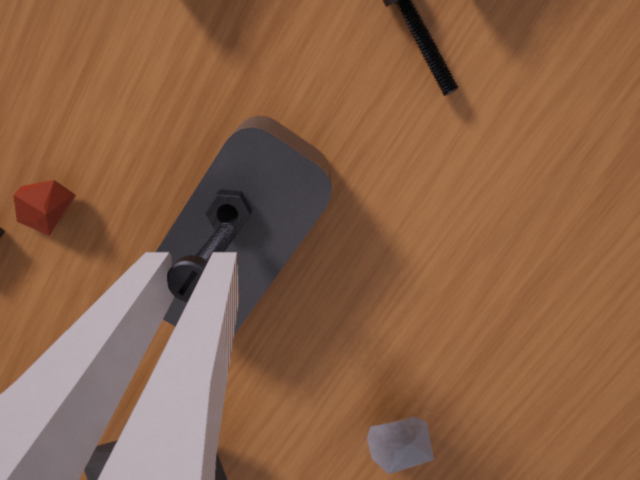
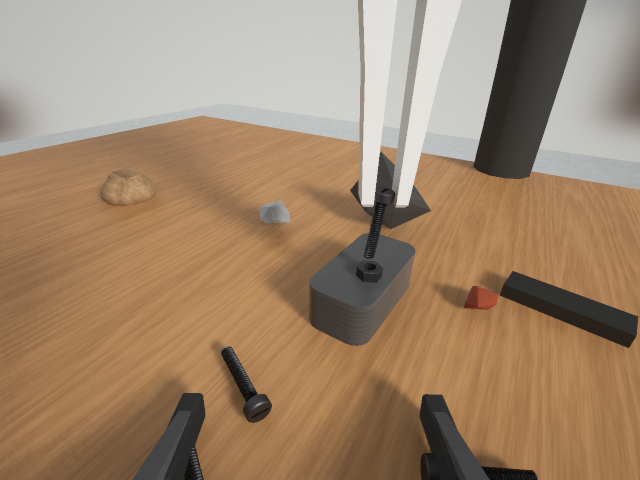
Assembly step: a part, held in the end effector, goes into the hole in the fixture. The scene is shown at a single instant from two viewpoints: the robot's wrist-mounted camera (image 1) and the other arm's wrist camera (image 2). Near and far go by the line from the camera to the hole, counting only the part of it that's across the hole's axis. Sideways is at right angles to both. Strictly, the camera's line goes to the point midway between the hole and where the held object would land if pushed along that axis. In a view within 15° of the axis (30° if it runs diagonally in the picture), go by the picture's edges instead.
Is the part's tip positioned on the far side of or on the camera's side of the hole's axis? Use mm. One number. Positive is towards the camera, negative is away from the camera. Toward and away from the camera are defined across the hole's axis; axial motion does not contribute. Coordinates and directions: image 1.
-3.7
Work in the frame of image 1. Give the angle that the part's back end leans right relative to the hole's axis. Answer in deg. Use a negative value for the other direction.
-5.3
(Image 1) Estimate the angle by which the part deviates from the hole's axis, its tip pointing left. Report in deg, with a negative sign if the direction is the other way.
-5.3
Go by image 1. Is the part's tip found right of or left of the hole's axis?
Right
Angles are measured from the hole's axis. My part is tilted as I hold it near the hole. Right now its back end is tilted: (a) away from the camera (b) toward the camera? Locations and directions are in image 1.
a
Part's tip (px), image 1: x=227, y=231
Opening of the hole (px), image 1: x=227, y=214
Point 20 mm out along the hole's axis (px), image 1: x=216, y=235
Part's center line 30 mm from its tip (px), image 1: x=198, y=268
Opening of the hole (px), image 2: x=370, y=266
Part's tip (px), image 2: x=368, y=256
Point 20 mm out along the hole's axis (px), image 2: x=373, y=234
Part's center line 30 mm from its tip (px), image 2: x=380, y=207
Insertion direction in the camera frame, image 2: [-0.03, 0.87, 0.50]
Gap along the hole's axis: 3.6 mm
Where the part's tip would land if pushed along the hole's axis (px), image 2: x=368, y=262
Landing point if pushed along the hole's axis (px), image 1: x=229, y=227
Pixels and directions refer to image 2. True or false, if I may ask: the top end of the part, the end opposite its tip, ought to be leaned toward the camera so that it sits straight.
True
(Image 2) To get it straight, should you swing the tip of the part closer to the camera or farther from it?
farther
